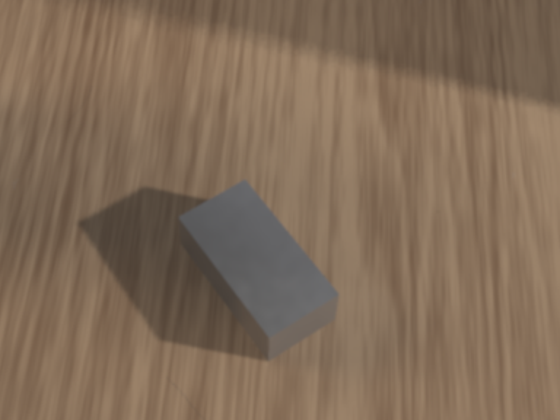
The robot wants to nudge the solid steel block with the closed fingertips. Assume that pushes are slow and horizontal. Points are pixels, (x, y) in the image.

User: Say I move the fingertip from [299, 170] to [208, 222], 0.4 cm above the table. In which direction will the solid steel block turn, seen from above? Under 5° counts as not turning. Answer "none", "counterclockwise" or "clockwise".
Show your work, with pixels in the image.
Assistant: In the image, it goes mostly left.
The center of mass is at [256, 268]. Projected to the push's height, it's at [256, 275].
The push's line passes above the center of mass.
Pushing left, above the center of mass, turns it counterclockwise.
Answer: counterclockwise
